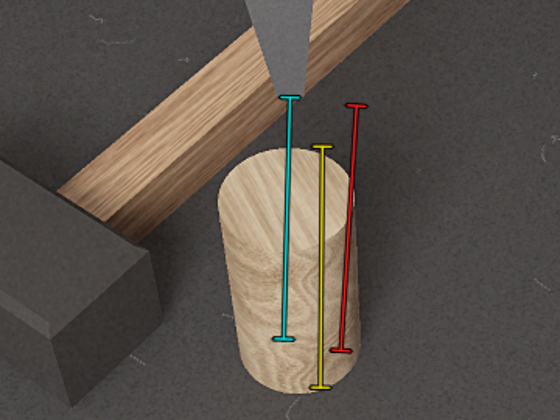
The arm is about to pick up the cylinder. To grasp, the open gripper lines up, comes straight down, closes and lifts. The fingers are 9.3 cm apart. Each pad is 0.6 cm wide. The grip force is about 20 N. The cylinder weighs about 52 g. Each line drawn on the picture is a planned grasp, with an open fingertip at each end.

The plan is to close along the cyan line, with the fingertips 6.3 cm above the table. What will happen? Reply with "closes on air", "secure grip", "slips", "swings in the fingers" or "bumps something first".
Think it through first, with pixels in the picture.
Open fingertips: (289, 97) and (283, 339)
Way in: clear.
The fingers overlap it by 0.8 cm from their tips.
Width at the pads: 3.9 cm
Once gripped, the pads press on it head-on.
Weight: about 52 g
Center of mass: (293, 275), 0.1 cm horizontally from the middle of where it's gripped
The pads can hold that.
Answer: secure grip
